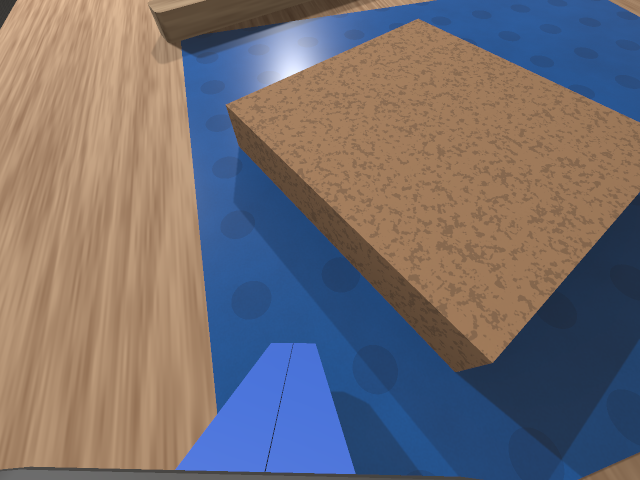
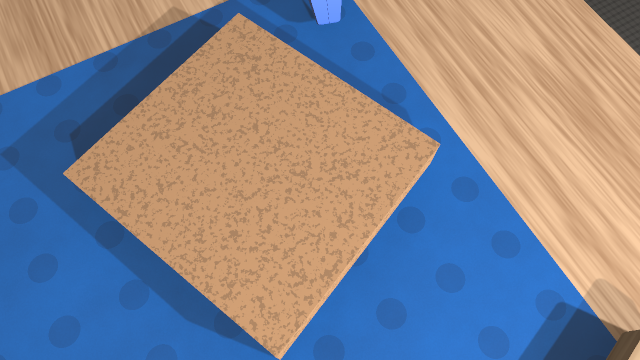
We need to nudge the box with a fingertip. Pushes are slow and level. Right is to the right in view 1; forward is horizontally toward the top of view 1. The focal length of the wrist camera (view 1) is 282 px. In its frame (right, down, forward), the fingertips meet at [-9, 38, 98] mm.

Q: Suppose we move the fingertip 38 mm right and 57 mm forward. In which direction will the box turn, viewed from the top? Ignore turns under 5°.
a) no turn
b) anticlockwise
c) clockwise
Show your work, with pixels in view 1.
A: The push goes from [293, 348] to [385, 214].
In view 1, it goes mostly up.
The center of mass is at [431, 144]. Projected to the push's height, it's at [428, 150].
The push's line passes through the center of mass.
Pushing up, through the center of mass, slides it with almost no turn.
Answer: a

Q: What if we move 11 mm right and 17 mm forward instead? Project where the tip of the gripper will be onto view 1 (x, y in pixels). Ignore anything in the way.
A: [325, 301]

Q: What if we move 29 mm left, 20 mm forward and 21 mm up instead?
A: [201, 271]
